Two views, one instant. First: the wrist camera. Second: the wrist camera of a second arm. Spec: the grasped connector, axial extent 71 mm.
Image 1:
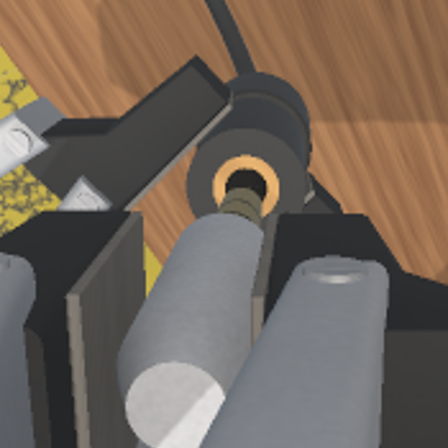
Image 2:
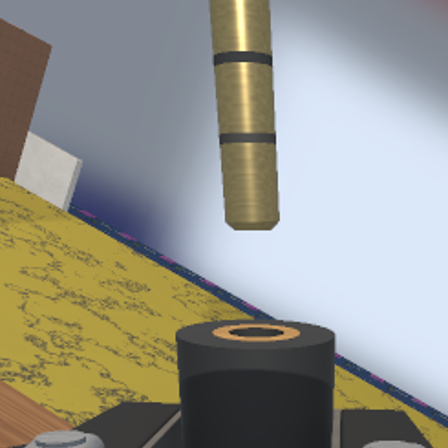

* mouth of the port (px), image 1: (246, 188)
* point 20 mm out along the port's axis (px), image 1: (239, 223)
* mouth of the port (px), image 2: (256, 332)
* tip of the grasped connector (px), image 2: (253, 230)
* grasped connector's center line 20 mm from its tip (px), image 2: (241, 30)
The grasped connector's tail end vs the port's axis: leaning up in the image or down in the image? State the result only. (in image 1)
up
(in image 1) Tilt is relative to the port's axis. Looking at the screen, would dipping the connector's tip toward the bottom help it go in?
No
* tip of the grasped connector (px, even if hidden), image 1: (242, 207)
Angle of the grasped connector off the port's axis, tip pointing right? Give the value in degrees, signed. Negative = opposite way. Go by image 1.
1.3
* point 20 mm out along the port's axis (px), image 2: (253, 154)
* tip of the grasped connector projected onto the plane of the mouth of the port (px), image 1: (246, 187)
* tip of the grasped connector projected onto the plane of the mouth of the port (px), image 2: (255, 332)
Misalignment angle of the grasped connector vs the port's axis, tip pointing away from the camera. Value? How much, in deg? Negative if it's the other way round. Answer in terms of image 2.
-1.0
